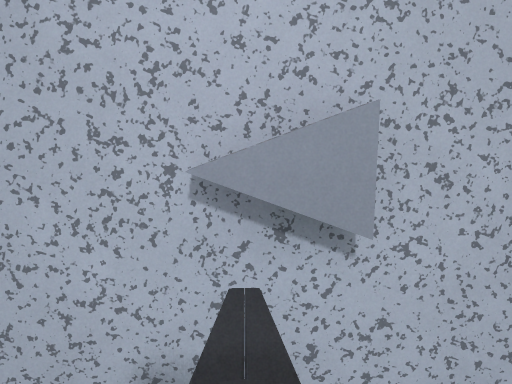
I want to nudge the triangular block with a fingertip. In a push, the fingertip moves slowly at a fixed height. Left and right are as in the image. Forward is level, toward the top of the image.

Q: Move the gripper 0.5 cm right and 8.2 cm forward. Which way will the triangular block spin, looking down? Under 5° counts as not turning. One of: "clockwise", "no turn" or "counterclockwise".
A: clockwise
